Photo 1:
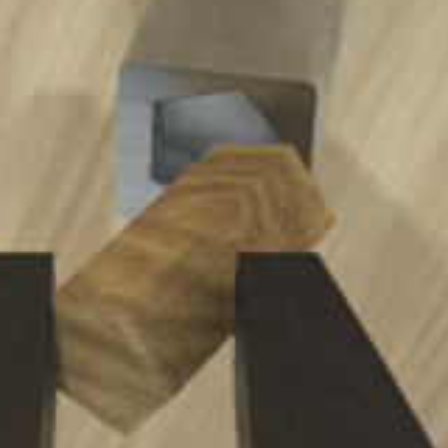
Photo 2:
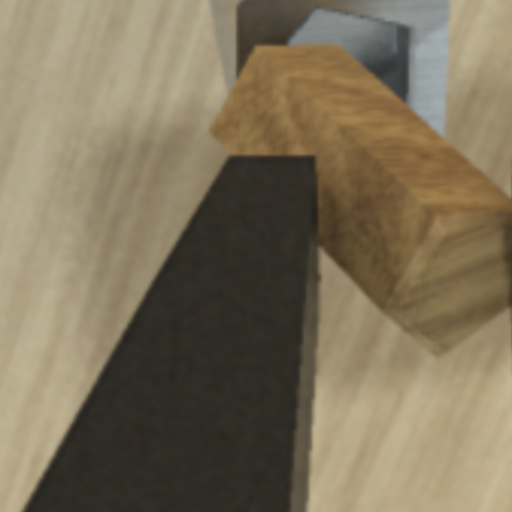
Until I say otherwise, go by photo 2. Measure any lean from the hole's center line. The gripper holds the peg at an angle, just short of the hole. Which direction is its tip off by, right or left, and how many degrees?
Left, 22 degrees
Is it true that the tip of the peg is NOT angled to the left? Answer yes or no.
no
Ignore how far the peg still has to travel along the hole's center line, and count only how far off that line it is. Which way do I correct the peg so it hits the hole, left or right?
right
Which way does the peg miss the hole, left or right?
left
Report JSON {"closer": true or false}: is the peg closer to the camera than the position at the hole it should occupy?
{"closer": true}
